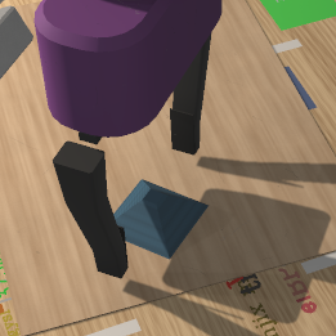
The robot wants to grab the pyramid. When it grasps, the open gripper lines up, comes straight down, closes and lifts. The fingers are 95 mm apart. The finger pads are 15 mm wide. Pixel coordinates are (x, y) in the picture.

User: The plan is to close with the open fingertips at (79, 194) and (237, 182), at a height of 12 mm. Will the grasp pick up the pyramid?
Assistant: No
